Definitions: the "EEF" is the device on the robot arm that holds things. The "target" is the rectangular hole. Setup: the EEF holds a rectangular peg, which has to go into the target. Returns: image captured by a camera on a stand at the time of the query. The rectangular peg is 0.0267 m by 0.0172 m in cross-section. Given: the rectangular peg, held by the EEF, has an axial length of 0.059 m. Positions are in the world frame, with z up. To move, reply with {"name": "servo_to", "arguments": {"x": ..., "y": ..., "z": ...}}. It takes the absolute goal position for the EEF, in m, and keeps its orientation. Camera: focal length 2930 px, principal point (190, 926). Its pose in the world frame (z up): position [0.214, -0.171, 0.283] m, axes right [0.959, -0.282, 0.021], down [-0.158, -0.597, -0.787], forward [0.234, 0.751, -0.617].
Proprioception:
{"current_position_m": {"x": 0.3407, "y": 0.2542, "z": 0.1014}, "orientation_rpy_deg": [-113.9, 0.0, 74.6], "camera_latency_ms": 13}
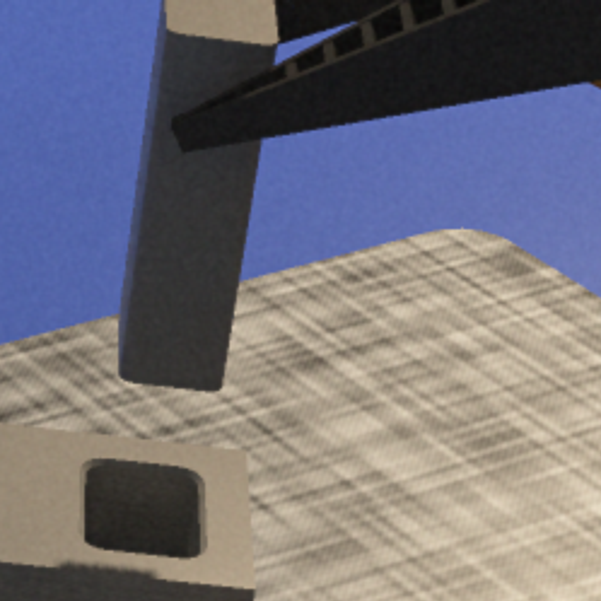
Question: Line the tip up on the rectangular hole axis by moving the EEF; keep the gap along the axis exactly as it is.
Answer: {"name": "servo_to", "arguments": {"x": 0.3404, "y": 0.2554, "z": 0.1015}}
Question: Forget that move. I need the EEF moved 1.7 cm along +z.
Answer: {"name": "servo_to", "arguments": {"x": 0.3407, "y": 0.2542, "z": 0.1184}}
